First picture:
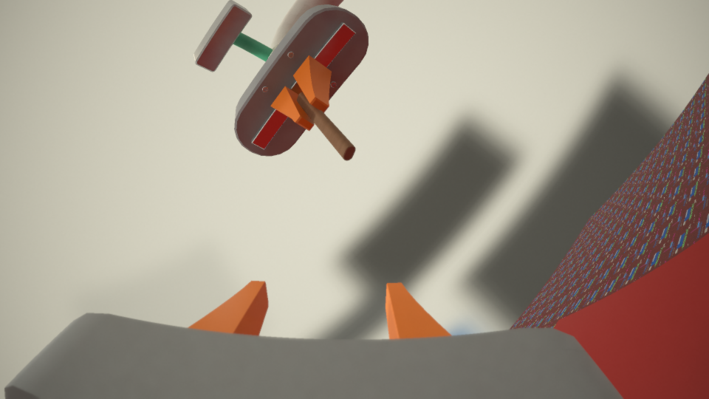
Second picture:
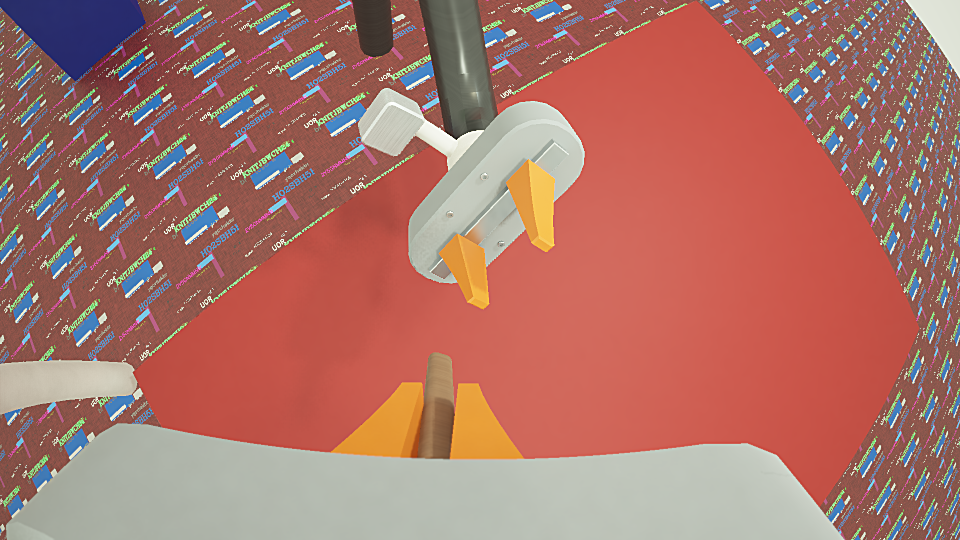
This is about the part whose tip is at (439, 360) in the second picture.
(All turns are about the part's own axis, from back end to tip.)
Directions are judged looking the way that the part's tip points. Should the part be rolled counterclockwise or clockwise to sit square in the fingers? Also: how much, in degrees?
18° counterclockwise
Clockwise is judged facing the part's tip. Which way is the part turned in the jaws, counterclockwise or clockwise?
Counterclockwise
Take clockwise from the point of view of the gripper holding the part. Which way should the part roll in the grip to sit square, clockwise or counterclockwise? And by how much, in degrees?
18° counterclockwise
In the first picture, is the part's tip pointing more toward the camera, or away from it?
Toward
